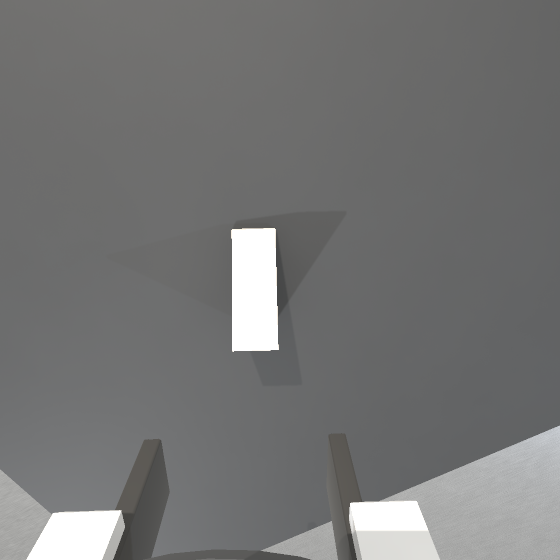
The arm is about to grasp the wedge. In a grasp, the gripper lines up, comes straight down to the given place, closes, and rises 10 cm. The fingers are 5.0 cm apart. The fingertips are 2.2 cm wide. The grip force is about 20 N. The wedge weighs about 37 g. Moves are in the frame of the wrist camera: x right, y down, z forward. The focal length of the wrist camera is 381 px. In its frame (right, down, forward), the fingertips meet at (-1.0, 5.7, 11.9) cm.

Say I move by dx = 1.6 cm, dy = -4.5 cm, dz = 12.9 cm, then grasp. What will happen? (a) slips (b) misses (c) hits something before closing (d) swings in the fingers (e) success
c

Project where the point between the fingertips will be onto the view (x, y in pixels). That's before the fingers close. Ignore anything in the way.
(288, 297)

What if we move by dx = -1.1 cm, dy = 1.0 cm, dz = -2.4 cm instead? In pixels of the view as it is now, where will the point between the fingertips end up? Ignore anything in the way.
(194, 545)

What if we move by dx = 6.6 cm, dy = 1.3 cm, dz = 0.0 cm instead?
(457, 504)

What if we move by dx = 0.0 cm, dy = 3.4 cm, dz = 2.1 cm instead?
(251, 529)
